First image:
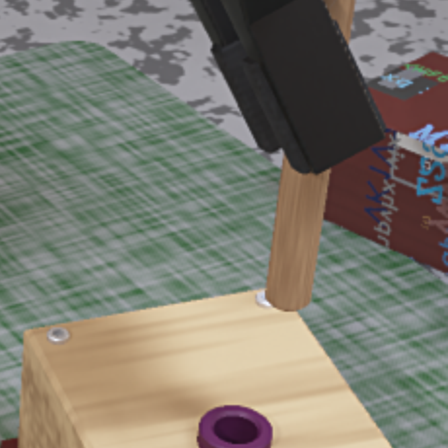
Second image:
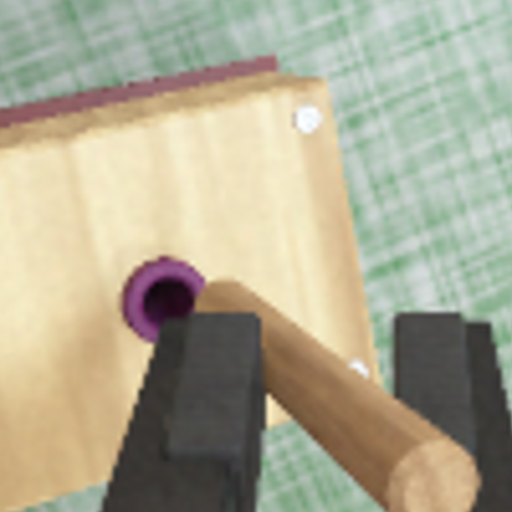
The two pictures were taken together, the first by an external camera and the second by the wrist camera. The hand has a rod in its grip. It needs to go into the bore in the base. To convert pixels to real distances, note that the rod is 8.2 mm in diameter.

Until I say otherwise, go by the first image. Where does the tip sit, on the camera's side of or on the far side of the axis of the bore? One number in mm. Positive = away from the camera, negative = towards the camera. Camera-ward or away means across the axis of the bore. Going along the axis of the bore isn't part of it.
2.0

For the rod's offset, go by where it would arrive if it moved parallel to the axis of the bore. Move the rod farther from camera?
No

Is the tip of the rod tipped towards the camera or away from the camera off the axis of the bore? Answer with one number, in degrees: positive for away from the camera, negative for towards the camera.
-3

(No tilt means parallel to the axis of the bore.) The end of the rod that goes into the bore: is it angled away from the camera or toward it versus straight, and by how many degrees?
Toward the camera, 3°

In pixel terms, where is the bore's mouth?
(236, 427)

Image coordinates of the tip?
(286, 302)

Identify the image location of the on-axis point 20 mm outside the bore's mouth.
(247, 346)

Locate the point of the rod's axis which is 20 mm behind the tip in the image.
(300, 209)

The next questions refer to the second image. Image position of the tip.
(222, 306)

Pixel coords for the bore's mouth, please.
(169, 304)

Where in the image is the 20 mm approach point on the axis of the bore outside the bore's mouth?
(204, 333)

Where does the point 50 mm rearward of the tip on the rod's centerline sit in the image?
(344, 411)

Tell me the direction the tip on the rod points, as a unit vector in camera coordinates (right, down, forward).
[-0.36, -0.16, 0.92]

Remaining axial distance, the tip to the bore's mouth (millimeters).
29.7 mm

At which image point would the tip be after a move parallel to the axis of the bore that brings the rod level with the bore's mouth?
(167, 266)

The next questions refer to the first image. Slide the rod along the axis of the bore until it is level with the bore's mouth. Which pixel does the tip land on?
(267, 425)
